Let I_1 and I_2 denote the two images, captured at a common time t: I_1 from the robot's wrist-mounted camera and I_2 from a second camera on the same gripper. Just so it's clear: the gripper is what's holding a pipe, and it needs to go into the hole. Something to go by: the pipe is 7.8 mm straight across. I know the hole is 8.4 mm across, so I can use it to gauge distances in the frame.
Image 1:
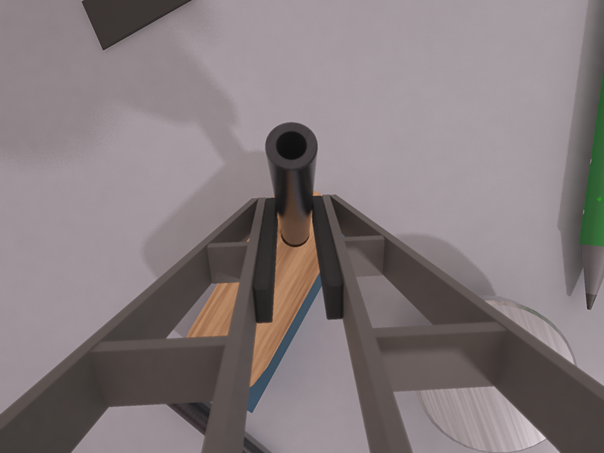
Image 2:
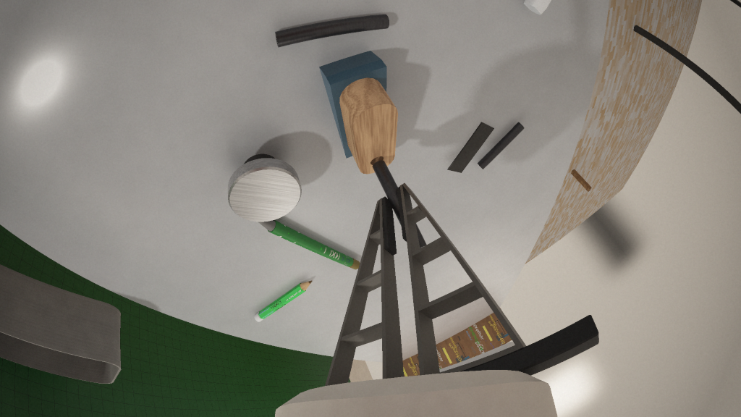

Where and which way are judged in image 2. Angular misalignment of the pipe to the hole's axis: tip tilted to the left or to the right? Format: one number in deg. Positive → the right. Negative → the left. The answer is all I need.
0

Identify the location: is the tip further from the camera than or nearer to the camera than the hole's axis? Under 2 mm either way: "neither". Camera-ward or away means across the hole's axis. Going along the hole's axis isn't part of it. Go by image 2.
neither

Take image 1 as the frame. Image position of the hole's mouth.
[295, 233]

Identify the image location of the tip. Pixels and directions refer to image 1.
[295, 230]

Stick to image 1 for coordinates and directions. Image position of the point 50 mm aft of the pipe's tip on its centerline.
[291, 156]

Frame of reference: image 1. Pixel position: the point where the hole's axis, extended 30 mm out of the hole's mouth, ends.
[293, 200]

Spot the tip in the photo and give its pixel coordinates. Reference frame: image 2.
[378, 164]

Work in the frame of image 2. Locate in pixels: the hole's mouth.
[377, 160]

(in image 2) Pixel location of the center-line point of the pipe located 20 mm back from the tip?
[393, 193]

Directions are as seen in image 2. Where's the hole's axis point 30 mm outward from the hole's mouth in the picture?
[399, 204]

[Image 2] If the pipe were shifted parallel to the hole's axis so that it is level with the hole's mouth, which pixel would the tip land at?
[376, 160]

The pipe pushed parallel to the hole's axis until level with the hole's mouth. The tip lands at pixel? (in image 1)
[295, 232]
